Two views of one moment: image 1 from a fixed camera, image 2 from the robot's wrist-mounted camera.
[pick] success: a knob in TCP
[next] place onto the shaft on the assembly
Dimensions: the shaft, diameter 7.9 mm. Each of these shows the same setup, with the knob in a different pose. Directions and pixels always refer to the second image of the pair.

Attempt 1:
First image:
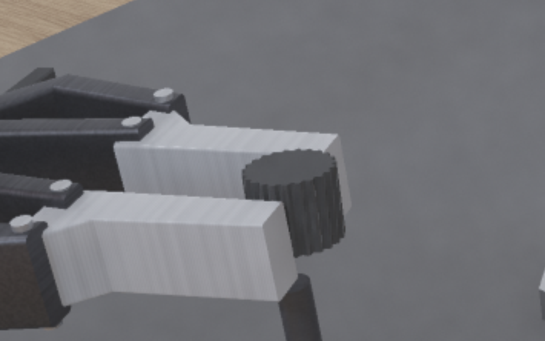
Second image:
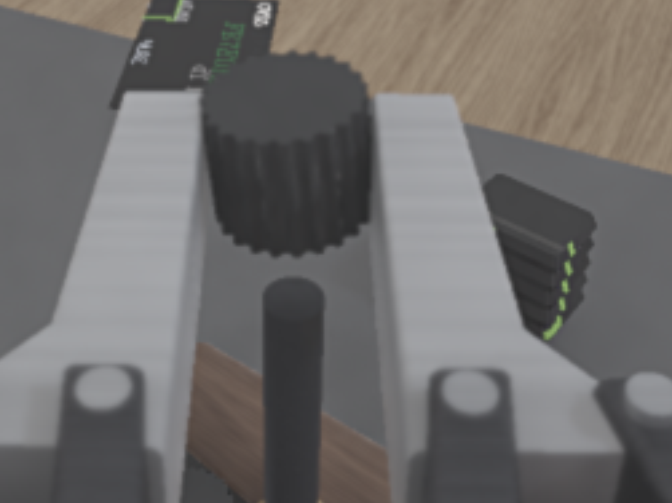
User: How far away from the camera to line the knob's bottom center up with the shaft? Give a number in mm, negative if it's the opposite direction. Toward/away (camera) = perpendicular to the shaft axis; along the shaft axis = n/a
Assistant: -3.9

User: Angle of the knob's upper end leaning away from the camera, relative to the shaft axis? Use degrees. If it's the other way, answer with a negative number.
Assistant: 0

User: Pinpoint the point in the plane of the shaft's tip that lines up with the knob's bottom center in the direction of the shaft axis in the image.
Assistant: (294, 276)

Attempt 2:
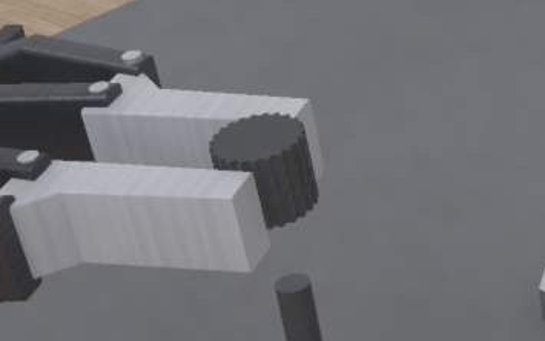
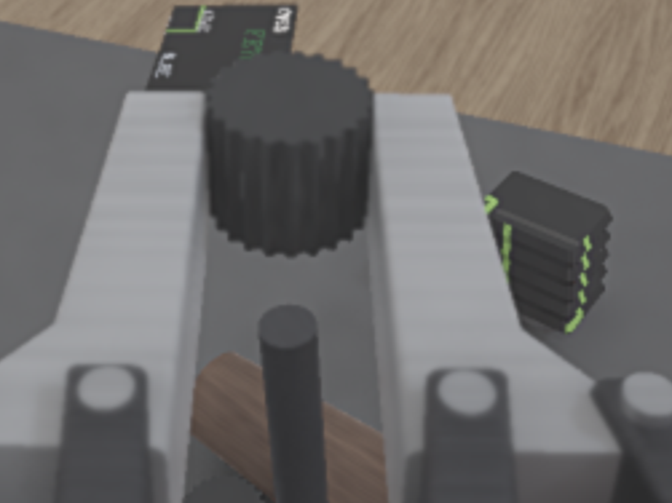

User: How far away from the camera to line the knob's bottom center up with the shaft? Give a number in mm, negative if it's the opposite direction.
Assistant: 0.1

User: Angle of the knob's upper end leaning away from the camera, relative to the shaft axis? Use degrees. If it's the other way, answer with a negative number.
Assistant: 0

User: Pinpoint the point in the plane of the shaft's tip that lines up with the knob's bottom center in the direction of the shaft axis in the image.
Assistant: (298, 325)

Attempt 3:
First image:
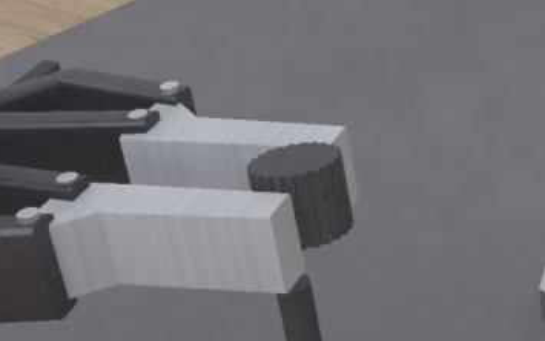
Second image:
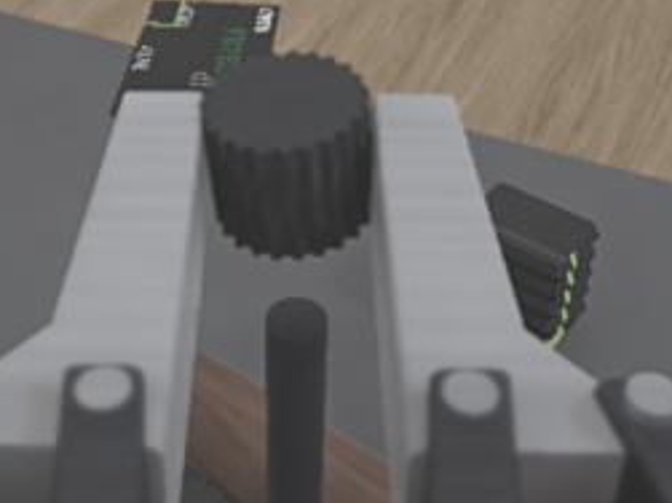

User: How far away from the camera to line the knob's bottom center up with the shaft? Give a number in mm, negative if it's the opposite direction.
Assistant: -6.0

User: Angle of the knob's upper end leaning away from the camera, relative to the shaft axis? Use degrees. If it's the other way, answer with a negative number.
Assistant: -3

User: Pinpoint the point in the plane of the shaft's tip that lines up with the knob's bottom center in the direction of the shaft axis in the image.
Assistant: (294, 285)

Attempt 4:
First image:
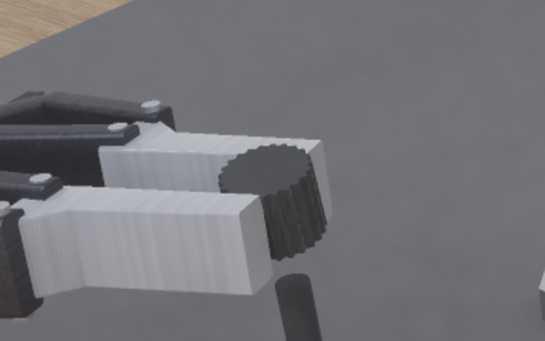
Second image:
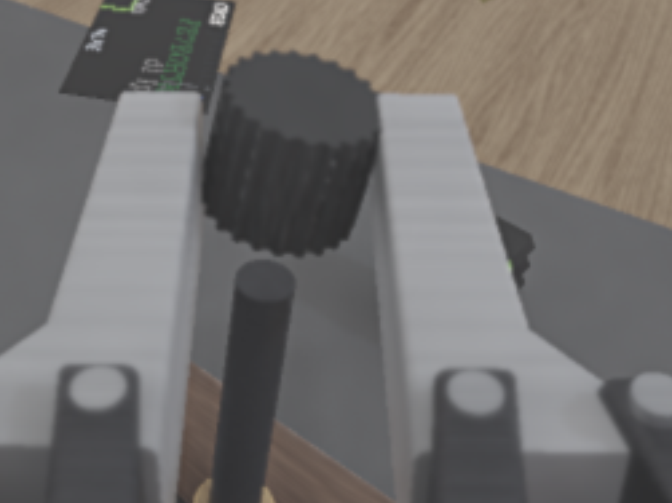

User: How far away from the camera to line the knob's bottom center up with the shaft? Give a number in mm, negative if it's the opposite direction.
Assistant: 0.1

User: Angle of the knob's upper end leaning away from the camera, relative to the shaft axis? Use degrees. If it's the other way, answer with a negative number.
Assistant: 1

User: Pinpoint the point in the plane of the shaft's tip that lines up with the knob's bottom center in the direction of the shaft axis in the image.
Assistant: (265, 280)
